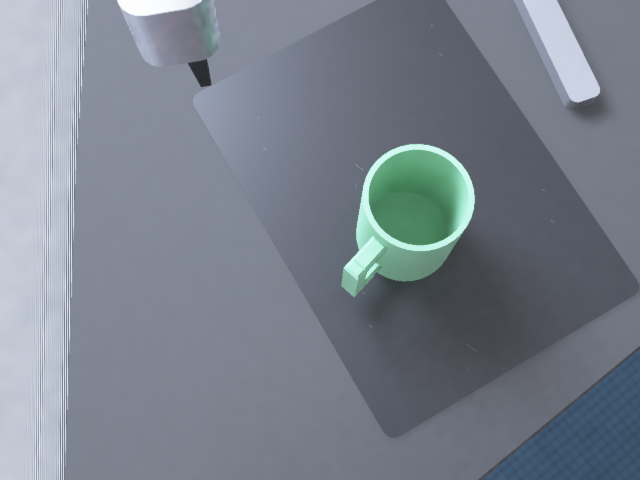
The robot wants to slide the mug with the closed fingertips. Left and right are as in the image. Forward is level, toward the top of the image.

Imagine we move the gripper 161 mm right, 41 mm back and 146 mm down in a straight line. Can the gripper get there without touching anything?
No
